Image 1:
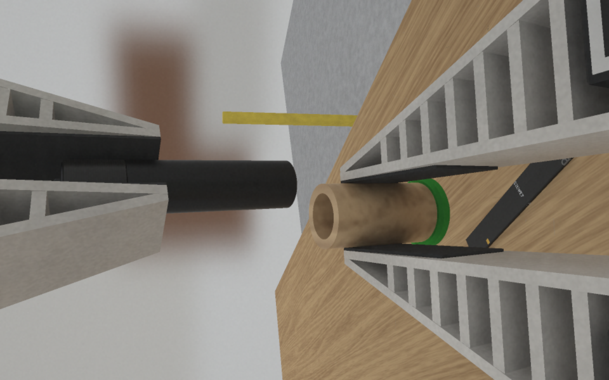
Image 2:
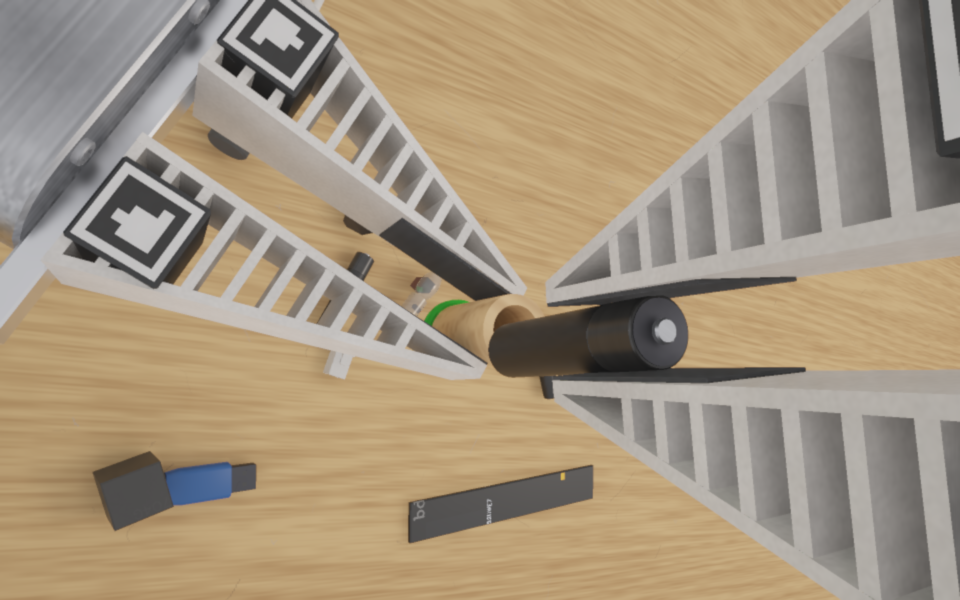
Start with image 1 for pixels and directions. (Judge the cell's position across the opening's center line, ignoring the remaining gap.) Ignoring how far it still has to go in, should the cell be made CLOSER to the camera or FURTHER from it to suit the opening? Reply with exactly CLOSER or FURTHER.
FURTHER
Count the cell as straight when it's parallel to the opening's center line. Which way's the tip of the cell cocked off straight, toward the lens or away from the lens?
Away
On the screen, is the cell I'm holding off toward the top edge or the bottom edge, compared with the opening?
top
